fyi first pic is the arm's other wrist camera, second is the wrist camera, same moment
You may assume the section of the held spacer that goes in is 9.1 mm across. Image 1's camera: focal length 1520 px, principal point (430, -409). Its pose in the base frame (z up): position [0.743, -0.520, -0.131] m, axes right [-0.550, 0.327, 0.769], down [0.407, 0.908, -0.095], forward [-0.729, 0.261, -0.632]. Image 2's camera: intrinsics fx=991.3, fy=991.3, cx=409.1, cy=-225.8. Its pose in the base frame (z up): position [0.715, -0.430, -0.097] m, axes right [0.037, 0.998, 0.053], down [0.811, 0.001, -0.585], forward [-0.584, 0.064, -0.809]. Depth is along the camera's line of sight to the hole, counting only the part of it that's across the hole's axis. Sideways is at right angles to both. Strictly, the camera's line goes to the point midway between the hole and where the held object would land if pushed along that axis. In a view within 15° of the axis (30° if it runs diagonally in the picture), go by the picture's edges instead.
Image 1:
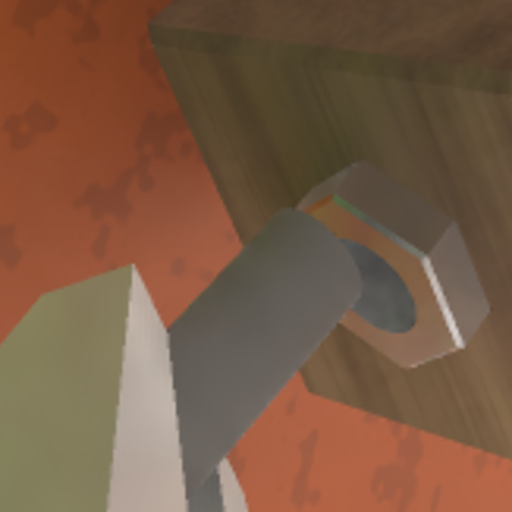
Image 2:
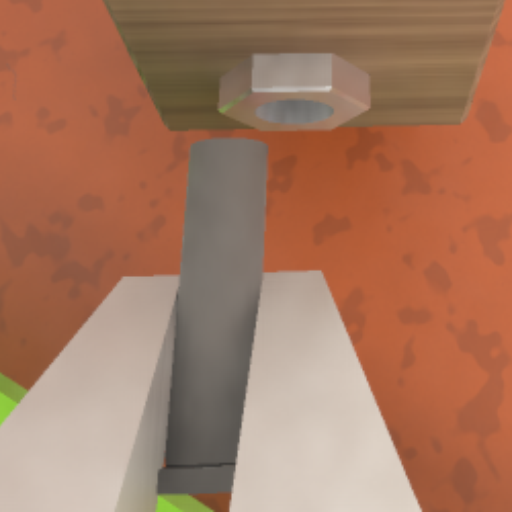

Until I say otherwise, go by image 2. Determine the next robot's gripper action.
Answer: Swing the held spacer's tail end 2.8 degrees to the near side, pivoting on its tip. Shift the held spacer 7.5 mm right and 0.7 mm to the far side. Then slide it straight in.
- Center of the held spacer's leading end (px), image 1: (317, 255)
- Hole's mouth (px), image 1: (368, 286)
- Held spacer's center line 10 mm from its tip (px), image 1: (231, 351)
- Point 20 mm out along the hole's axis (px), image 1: (209, 488)
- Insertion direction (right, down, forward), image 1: [0.55, -0.41, 0.73]
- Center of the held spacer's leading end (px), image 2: (229, 146)
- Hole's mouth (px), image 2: (294, 112)
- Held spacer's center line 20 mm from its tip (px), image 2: (217, 342)
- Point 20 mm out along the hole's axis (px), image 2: (288, 295)
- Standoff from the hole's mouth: 4.3 mm
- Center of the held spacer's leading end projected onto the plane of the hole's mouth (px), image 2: (231, 110)
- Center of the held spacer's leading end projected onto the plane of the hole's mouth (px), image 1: (349, 216)
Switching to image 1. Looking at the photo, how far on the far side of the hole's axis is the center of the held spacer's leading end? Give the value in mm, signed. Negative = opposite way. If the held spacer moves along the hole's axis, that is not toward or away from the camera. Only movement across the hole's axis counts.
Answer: -6.0
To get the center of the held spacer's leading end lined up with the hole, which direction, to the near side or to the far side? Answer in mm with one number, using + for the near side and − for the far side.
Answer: -6.0
